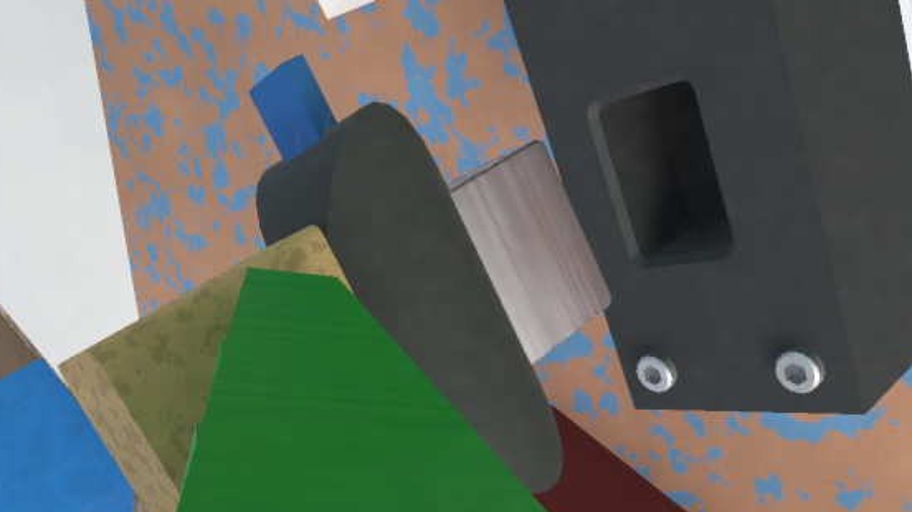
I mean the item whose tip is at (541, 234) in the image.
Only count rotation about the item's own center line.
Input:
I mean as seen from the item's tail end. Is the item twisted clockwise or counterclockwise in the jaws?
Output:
Clockwise

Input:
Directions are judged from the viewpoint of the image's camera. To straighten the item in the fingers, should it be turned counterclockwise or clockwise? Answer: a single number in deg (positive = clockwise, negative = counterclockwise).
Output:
-27.5

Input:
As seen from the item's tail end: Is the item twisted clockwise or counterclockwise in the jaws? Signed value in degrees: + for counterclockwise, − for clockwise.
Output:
-27.5

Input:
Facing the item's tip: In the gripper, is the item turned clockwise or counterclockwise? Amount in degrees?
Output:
Counterclockwise, 27.5°
